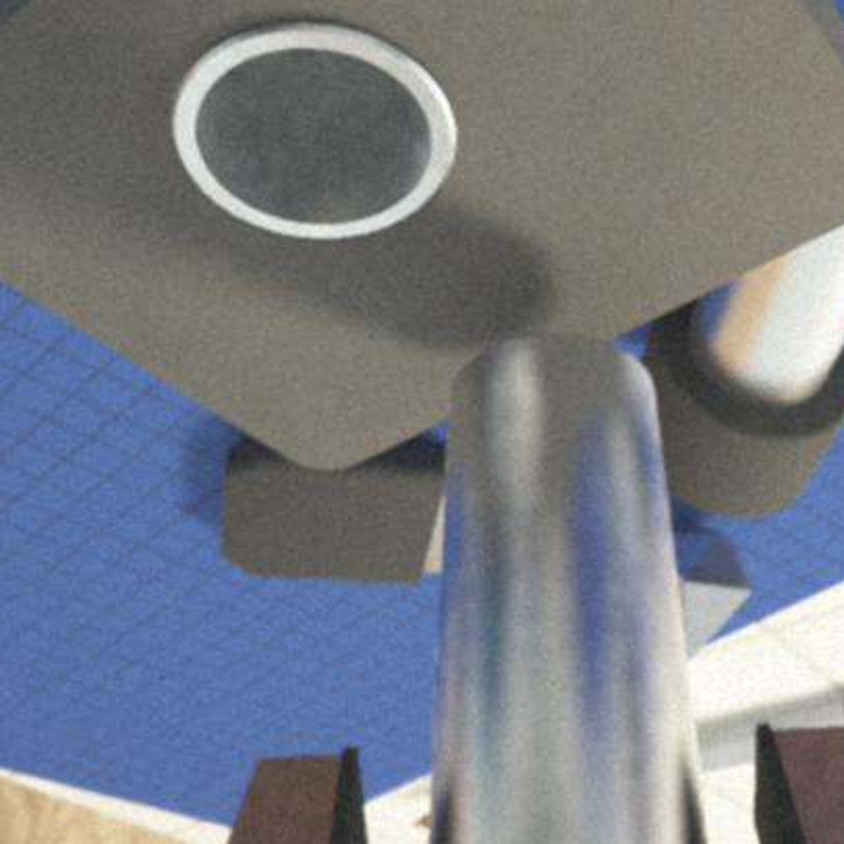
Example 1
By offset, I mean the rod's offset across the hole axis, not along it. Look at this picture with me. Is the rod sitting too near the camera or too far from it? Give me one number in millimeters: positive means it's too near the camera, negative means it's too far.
-28 mm
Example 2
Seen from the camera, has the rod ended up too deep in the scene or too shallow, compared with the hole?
Too deep
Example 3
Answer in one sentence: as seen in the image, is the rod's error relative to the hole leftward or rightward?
Its error is rightward.
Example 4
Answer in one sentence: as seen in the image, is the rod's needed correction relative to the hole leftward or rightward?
Its needed correction is leftward.
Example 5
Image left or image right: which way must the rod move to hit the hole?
Image left
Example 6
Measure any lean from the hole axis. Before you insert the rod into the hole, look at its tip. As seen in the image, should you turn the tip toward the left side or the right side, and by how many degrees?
The left side, 2 degrees
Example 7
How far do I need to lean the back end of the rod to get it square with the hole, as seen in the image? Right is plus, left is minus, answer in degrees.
2°
